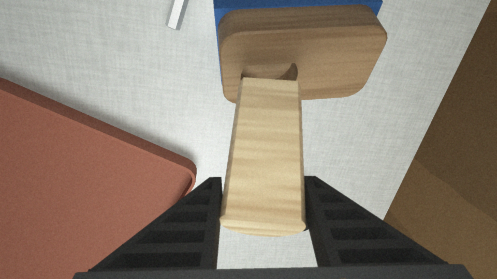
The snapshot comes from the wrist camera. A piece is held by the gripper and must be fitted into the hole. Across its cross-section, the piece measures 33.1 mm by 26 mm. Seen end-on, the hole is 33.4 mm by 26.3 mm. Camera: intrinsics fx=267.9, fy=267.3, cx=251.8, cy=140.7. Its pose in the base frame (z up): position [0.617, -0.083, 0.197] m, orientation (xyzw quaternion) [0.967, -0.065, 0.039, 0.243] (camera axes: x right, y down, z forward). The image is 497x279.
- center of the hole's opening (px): (269, 77)
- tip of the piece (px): (269, 92)
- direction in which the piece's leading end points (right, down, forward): [0.08, -0.83, 0.55]
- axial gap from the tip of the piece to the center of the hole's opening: 16.5 mm
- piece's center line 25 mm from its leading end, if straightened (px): (276, 130)
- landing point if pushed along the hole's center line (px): (265, 71)
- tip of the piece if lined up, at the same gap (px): (273, 98)
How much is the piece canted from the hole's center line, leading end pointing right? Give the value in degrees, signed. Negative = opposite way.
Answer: +10
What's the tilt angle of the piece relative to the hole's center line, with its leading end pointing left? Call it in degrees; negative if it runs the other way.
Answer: -10
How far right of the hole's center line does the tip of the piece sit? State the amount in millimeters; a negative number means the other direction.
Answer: -1.6
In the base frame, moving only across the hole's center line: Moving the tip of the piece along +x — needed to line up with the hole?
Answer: yes
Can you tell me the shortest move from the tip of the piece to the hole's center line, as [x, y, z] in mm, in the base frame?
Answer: [2.4, -4.5, -2.3]
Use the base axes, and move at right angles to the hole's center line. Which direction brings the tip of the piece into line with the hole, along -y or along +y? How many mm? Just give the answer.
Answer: 4.5 mm -y
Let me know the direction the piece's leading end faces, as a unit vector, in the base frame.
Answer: [0.22, 0.45, -0.86]
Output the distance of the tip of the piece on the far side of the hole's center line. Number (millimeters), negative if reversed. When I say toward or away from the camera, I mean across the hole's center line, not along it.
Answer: -5.4
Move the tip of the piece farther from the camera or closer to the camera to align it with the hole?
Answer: farther
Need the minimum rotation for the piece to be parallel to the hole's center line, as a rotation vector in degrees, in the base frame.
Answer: [0, 9, 5]
